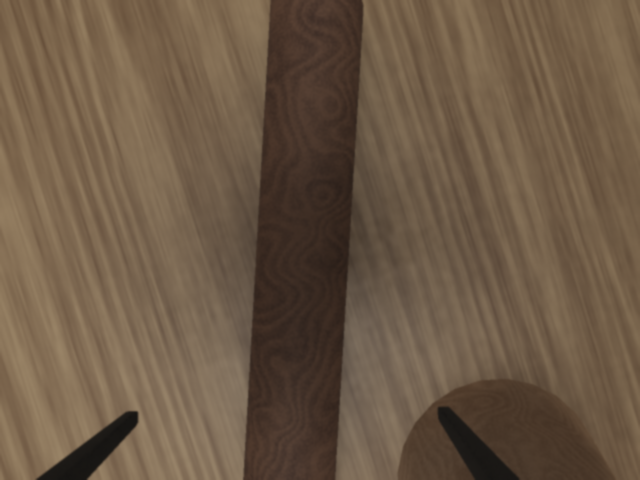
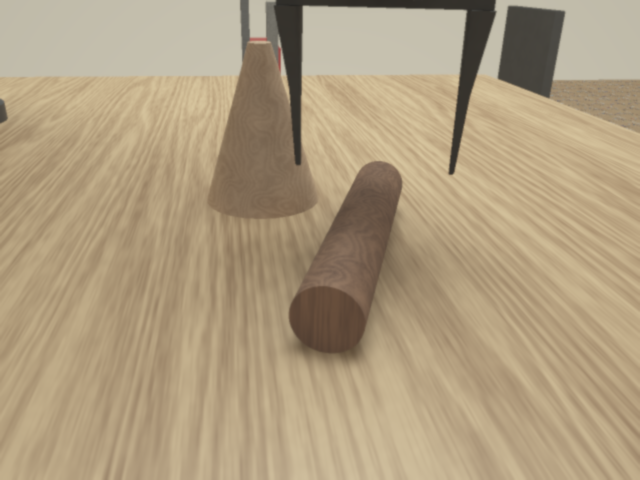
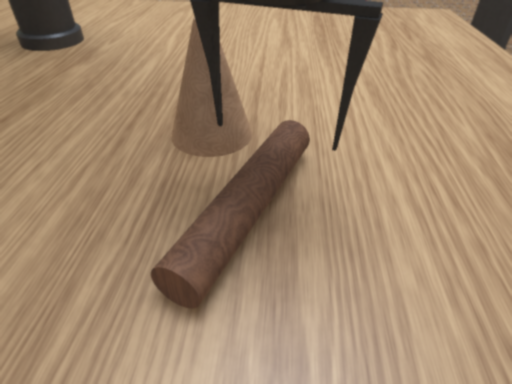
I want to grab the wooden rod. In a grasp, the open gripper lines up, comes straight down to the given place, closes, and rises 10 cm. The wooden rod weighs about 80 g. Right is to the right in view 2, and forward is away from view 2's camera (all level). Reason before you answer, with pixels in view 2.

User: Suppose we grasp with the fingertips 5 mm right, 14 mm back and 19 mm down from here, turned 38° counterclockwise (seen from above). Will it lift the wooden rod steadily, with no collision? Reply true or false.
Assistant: Open fingertips: (318, 222) and (440, 196)
Their height above the table: 20 mm
Way in: clear.
The fingers overlap it by 11 mm from their tips.
They meet a corner or a slope.
That's too steep for friction to hold.
Answer: false
